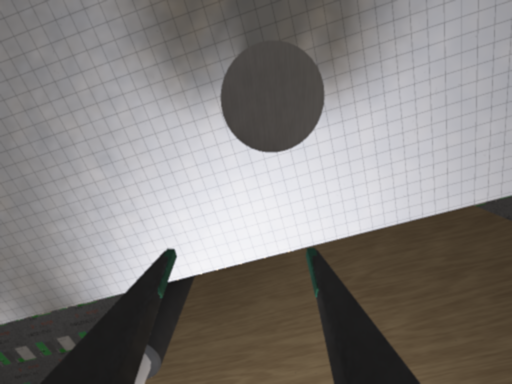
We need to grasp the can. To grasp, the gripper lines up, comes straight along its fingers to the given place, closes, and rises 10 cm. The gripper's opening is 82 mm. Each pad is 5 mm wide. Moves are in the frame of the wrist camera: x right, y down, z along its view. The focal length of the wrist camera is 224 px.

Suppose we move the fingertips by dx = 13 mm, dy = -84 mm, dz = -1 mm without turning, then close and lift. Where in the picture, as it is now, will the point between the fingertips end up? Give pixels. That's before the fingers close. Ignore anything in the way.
[261, 119]

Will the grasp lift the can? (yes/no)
yes

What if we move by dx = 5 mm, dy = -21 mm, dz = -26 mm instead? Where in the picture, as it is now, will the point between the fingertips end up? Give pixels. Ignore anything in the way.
[246, 223]

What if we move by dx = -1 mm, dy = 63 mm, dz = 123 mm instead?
[247, 277]

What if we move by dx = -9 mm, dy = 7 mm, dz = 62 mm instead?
[236, 241]

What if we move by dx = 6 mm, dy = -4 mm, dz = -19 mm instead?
[249, 253]

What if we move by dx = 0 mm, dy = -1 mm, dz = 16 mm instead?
[242, 243]

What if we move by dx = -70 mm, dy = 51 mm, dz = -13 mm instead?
[117, 346]

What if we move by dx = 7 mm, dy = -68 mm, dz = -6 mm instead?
[252, 142]

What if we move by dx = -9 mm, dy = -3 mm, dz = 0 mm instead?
[227, 247]
